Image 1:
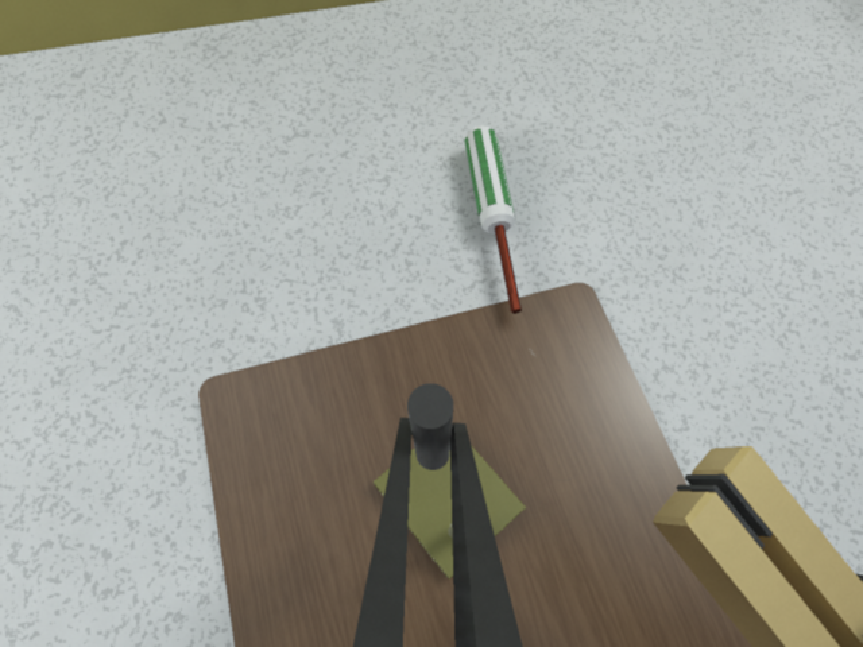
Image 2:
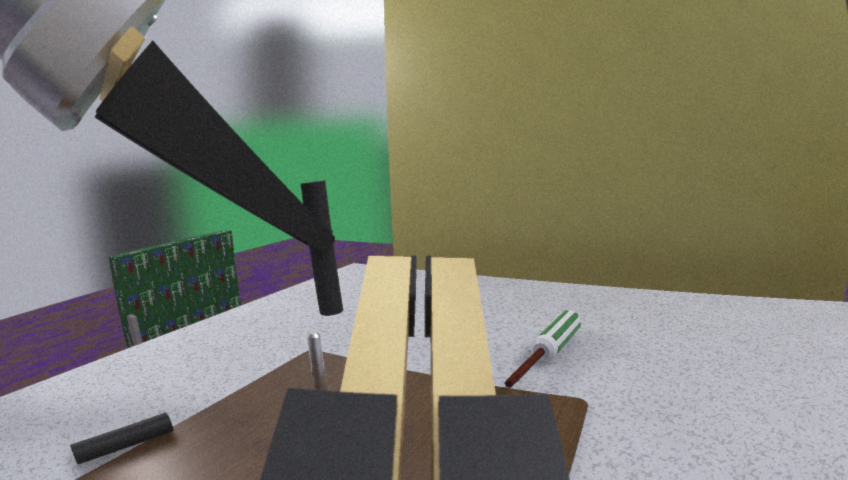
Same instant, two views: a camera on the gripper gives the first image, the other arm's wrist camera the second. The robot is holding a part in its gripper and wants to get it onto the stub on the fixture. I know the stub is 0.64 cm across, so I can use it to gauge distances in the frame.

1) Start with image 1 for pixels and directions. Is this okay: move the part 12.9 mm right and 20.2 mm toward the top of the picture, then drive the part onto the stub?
Not yet. That move goes the wrong way. Tilt the part's tail end 3° right and 2° toward the top of the picture, pivoting on its bottom. Move the part 12.9 mm right and 20.2 mm toward the bottom of the picture. Then slide it straight on.
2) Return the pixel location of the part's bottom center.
(432,453)
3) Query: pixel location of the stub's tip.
(468,511)
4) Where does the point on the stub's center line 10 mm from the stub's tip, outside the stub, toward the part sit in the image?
(471,507)
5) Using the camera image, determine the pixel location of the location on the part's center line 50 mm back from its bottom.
(431,420)
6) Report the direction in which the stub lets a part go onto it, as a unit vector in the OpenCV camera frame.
[-0.04, 0.43, 0.90]
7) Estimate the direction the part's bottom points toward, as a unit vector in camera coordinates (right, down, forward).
[0.01, 0.39, 0.92]
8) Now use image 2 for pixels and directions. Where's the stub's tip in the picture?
(313,332)
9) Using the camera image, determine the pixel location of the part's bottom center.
(331,311)
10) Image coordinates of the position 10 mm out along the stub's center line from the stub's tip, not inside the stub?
(310,312)
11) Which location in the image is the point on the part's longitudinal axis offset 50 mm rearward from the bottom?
(317,215)
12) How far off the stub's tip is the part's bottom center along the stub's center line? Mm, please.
2.0 mm
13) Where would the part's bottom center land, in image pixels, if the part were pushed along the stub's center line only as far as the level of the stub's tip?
(332,315)
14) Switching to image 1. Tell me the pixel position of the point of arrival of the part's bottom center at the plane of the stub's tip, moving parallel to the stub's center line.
(432,454)
